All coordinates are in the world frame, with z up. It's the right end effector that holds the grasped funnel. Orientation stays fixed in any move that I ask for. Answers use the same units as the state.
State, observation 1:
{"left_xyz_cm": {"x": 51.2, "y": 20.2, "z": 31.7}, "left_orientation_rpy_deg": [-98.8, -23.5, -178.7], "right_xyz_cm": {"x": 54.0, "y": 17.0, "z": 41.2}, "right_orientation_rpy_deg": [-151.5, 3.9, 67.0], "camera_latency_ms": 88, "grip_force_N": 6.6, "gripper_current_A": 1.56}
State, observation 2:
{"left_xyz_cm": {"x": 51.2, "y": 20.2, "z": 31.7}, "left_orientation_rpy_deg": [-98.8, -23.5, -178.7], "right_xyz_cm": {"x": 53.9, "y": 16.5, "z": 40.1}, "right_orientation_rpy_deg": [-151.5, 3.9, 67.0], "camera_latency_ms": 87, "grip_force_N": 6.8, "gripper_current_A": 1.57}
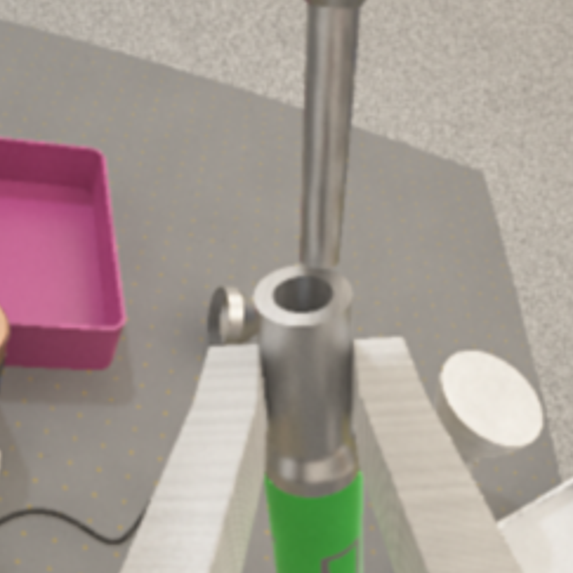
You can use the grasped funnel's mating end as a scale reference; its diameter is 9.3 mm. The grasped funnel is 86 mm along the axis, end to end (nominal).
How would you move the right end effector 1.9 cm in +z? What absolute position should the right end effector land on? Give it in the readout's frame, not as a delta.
{"x": 53.9, "y": 16.5, "z": 42.0}
